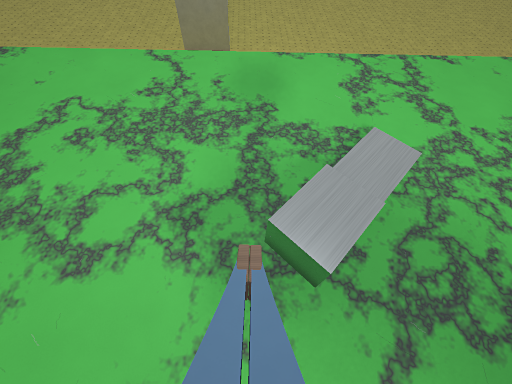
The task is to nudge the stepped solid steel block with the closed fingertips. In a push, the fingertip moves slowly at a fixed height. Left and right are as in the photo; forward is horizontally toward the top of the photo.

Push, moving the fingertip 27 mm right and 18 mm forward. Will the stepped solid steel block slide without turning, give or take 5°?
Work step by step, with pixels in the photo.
The push goes from (249, 253) to (291, 227).
In the photo, it goes mostly right.
The center of mass is at (342, 201). Projected to the push's height, it's at (350, 188).
The push's line passes through the center of mass.
Pushing right, through the center of mass, slides it with almost no turn.
Answer: Yes.

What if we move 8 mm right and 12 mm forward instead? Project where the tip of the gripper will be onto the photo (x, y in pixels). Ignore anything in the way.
(263, 234)

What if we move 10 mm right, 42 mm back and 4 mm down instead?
(267, 334)
